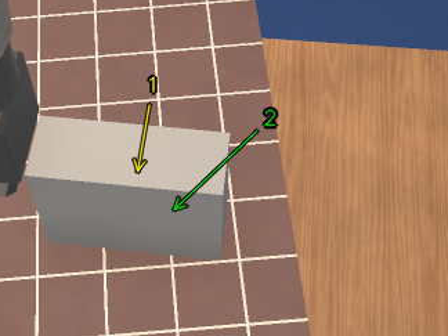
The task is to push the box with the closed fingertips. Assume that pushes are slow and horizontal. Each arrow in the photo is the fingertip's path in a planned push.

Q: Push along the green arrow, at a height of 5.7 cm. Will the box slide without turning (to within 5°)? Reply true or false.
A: false
